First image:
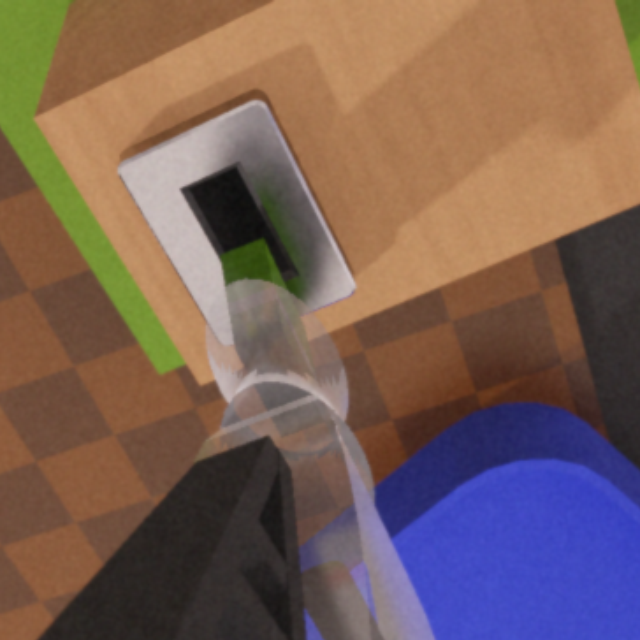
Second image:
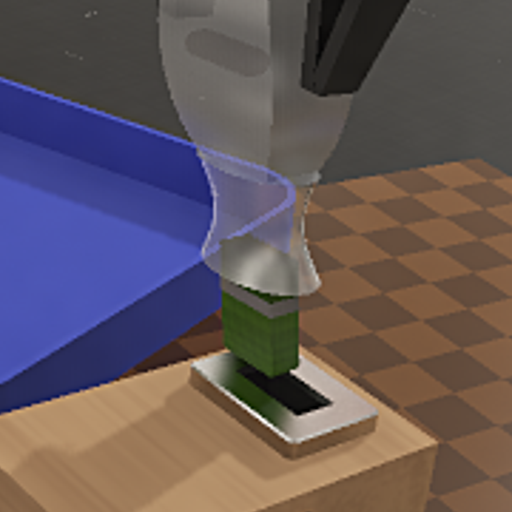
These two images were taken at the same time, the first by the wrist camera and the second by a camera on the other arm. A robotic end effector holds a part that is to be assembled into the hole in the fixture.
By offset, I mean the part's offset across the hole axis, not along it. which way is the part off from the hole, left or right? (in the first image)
right
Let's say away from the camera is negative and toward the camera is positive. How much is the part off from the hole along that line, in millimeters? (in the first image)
-7.4 mm
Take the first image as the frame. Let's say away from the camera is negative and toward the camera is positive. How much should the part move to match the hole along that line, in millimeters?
+7.4 mm
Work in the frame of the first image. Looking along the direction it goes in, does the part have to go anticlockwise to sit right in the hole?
Yes
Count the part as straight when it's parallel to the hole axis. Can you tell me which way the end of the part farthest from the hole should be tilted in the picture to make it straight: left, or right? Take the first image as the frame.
Left
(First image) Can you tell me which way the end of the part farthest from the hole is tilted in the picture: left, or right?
Right
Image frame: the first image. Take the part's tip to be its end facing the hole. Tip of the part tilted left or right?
Left
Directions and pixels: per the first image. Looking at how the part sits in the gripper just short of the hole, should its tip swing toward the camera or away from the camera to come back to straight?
Its tip should swing 5° away from the camera.
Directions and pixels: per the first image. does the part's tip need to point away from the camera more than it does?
yes
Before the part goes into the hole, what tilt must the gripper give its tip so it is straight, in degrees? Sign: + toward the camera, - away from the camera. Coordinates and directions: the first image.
-5°
